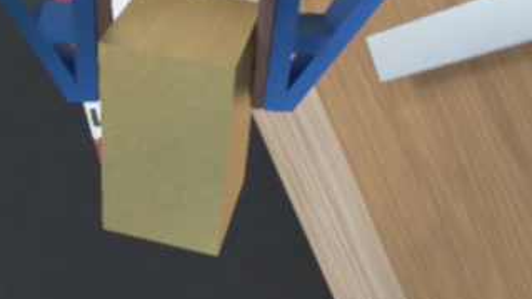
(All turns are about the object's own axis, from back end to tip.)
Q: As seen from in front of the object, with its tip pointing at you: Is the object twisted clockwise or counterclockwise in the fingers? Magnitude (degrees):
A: Counterclockwise, 14.6°

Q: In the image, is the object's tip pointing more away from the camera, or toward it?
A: Away
